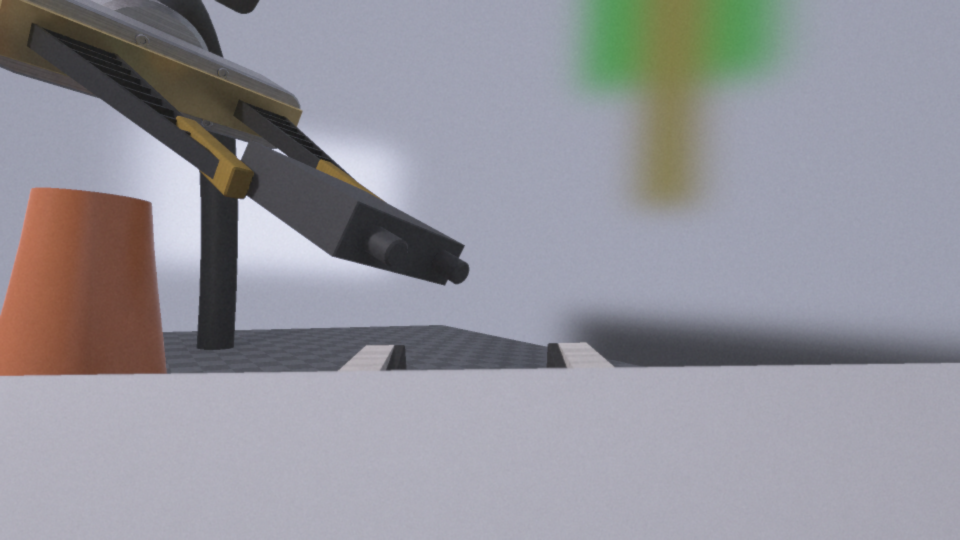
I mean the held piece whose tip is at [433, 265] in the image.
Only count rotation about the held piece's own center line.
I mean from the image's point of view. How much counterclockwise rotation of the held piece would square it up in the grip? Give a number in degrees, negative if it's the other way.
7

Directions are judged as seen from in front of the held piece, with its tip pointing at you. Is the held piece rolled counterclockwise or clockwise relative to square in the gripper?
clockwise

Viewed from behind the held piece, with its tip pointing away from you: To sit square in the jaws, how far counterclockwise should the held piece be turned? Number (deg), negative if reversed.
-7

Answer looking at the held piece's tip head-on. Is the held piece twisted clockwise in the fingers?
yes
